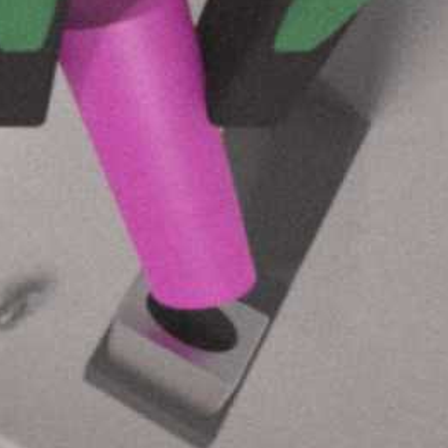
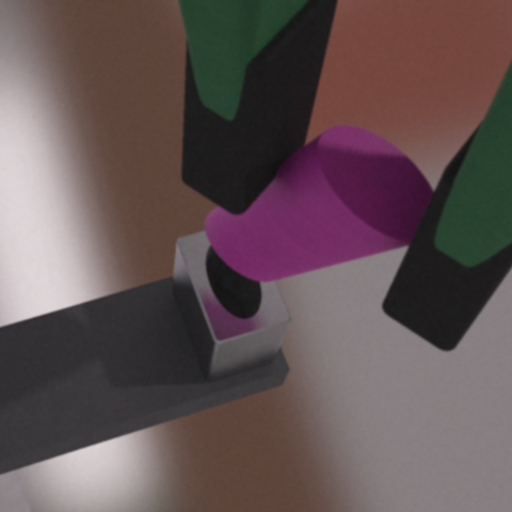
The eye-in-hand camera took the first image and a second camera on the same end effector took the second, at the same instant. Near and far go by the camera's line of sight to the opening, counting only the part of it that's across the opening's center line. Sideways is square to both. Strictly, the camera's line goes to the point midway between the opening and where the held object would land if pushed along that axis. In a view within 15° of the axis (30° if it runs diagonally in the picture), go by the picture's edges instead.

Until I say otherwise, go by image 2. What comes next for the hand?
Tilt the held piece's rear end 12° left and 18° away from the camera, pivoting on its tip. Turn it 33° clockwise, as seen from its rear end. Move the held piece 0.7 mm away from the camera. Then slide it straight in.
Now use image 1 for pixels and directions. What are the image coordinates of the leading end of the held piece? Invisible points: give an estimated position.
[202, 283]
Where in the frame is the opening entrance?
[191, 319]
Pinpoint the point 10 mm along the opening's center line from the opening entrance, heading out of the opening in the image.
[202, 297]
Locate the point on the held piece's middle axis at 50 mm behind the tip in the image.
[128, 55]
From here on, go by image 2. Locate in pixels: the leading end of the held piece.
[243, 245]
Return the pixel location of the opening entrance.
[233, 278]
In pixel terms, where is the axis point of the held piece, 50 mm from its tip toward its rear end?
[349, 197]
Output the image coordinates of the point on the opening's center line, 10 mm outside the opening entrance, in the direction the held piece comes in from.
[239, 253]
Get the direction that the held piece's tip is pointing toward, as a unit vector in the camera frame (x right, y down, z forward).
[-0.14, 0.06, 0.99]
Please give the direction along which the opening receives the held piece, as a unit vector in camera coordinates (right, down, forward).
[-0.03, 0.40, 0.92]
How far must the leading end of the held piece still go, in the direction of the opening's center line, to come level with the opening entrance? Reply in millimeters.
14.7 mm
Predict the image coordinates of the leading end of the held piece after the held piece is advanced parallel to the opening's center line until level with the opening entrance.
[234, 282]
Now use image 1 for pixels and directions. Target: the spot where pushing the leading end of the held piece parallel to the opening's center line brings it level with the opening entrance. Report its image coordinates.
[187, 316]
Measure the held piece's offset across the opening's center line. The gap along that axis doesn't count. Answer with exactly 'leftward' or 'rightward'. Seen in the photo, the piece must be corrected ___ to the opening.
rightward
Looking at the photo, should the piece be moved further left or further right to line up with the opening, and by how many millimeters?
Further right, 0.8 mm
